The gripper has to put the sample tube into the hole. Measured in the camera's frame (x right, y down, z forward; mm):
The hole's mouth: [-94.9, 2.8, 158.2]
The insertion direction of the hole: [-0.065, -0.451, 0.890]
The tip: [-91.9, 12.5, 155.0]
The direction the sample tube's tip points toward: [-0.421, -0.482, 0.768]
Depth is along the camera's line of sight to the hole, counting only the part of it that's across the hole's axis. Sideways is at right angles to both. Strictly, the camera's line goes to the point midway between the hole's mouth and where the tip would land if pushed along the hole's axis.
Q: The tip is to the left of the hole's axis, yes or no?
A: no
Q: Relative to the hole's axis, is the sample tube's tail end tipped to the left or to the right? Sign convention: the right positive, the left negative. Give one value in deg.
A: +18
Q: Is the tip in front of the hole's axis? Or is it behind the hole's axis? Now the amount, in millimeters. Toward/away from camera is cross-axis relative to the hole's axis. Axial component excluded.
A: 3 mm behind
